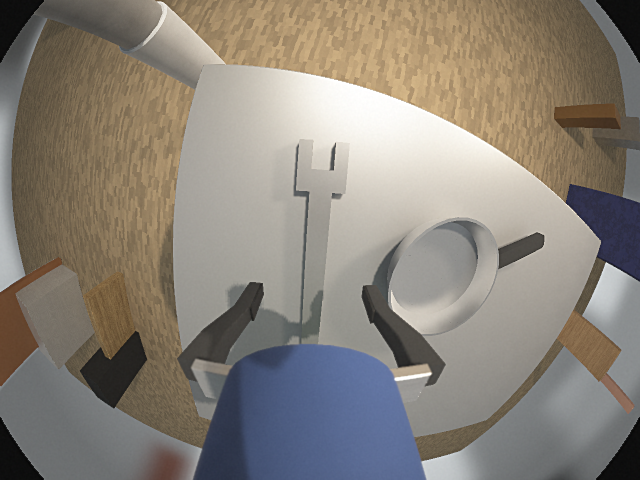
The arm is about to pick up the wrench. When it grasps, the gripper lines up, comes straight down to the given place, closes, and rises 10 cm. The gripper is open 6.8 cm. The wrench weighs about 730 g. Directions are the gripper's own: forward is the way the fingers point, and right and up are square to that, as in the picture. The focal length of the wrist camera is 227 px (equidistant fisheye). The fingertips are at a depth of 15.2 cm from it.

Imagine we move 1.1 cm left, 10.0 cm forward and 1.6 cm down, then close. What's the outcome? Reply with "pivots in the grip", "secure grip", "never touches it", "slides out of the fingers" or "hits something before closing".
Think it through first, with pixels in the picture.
Open fingertips: [273, 255] and [333, 257]
Their height above the table: 0.8 cm
Way in: clear.
The fingers overlap it by 0.6 cm from their tips.
Width at the pads: 2.2 cm
Once gripped, the pads press on it head-on.
Weight: about 730 g
Center of mass: [315, 255], 0.1 cm horizontally from the middle of where it's gripped
The pads can hold that.
Answer: secure grip

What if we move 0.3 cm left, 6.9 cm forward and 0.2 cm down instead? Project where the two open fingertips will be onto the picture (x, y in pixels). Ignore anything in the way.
[275, 254] and [345, 256]

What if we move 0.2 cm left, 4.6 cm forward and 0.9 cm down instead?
[273, 271] and [349, 273]

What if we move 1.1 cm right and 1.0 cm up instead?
[277, 276] and [378, 278]

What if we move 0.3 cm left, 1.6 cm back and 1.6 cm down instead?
[256, 320] and [359, 323]
